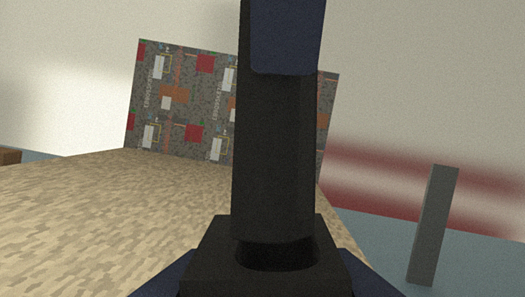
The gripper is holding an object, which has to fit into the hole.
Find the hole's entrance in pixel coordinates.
(277, 243)

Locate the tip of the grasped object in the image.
(274, 235)

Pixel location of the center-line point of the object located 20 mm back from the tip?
(276, 163)

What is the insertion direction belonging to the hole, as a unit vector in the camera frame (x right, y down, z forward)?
[0.02, 0.99, 0.12]

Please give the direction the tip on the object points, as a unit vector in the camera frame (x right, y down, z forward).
[-0.04, 0.99, -0.11]

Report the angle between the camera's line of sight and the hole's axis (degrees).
68

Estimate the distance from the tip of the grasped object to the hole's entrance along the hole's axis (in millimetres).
4

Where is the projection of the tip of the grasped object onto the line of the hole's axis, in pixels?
(276, 231)

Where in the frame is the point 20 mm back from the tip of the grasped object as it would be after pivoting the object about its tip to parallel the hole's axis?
(273, 164)

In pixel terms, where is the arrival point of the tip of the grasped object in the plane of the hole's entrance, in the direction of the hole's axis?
(274, 248)

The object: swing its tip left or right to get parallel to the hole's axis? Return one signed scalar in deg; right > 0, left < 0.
3

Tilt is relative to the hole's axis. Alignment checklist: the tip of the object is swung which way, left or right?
left

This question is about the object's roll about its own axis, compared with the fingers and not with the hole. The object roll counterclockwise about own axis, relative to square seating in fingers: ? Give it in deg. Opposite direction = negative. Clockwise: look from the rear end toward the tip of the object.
-25

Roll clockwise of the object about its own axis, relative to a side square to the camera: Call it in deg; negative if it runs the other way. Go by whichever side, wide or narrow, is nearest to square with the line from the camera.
24

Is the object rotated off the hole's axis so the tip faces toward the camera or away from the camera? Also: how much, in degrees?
13° toward

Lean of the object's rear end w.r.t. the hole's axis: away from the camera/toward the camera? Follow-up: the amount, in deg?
13° away

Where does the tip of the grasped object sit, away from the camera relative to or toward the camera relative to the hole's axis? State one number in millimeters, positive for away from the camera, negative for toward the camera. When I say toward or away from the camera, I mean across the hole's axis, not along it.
-3

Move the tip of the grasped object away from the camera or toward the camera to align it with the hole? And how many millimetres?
3 mm away

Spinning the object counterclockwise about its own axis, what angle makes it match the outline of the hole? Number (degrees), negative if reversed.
25

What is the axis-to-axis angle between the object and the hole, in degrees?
14
